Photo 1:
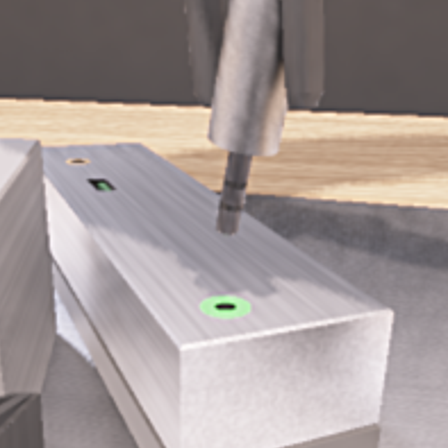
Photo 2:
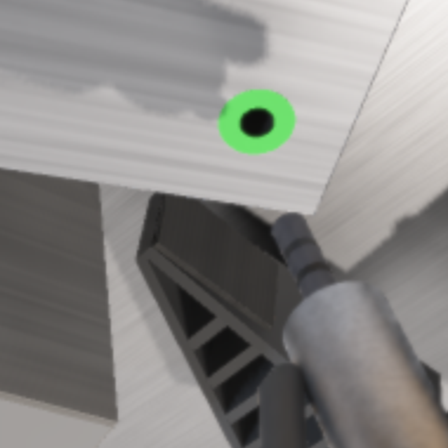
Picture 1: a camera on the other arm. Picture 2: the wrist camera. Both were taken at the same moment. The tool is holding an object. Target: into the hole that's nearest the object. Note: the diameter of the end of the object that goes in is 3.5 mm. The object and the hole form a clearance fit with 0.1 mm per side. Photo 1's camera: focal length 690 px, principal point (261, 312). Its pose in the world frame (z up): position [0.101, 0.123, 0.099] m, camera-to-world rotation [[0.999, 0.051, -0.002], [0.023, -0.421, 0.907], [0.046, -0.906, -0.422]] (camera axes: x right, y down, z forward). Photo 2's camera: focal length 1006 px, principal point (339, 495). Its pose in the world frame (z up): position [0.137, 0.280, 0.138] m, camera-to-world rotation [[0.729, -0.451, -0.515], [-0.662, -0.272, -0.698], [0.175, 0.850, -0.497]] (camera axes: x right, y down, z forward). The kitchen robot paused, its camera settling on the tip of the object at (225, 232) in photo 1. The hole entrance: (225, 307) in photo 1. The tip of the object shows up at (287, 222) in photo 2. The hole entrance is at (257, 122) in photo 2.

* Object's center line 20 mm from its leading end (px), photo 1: (250, 100)
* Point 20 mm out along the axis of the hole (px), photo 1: (228, 184)
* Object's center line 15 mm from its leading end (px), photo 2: (339, 331)
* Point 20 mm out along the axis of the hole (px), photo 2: (285, 265)
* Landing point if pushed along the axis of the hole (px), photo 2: (268, 132)
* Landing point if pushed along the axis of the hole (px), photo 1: (223, 311)

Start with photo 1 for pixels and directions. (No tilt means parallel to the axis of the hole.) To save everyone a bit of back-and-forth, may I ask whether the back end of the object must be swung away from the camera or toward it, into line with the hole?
Away

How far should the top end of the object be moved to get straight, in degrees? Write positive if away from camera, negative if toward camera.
+6°

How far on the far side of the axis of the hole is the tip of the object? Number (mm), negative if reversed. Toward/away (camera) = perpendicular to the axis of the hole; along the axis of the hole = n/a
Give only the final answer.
-1.8

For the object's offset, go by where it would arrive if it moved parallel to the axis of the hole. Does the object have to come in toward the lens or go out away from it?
out

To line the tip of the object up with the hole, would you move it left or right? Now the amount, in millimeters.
0.3 mm right

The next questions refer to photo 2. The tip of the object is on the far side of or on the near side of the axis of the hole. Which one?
Far side
